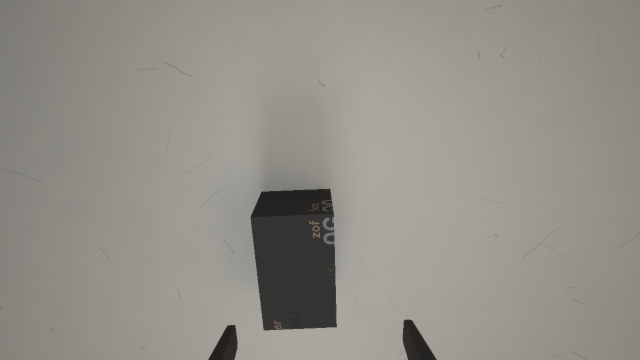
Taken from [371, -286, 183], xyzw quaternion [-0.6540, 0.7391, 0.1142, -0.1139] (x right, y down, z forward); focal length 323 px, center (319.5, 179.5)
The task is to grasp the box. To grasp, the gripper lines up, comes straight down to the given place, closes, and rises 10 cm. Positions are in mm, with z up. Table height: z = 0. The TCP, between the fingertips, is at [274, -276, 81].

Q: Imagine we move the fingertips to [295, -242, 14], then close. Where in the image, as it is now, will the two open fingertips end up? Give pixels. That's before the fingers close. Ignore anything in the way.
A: [196, 221] and [311, 218]

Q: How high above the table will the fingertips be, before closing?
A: 14 mm

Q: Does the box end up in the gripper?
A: No.
